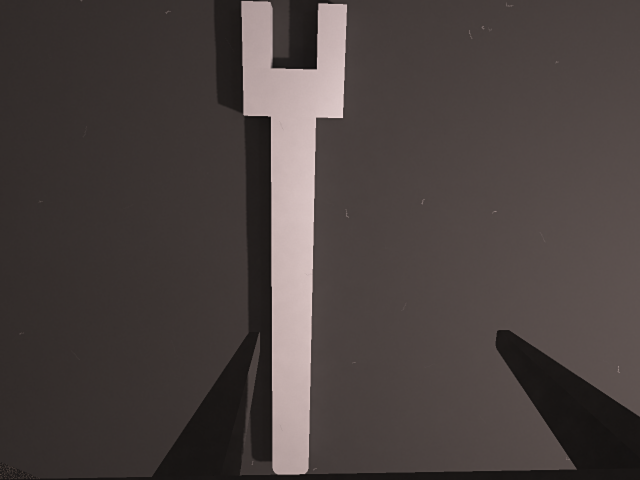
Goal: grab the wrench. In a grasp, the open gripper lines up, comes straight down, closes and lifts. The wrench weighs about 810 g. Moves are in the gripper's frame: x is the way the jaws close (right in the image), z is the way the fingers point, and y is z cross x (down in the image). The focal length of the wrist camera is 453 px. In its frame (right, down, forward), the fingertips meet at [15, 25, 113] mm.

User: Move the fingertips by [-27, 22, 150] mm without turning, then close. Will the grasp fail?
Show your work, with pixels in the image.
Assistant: Open fingertips: [240, 248] and [342, 248]
Their height above the table: 7 mm
Way in: clear.
The fingers overlap it by 7 mm from their tips.
Width at the pads: 23 mm
Once gripped, the pads press on it head-on.
Weight: about 810 g
Center of mass: [292, 248], 0 mm horizontally from the middle of where it's gripped
The pads can hold that.
Answer: No
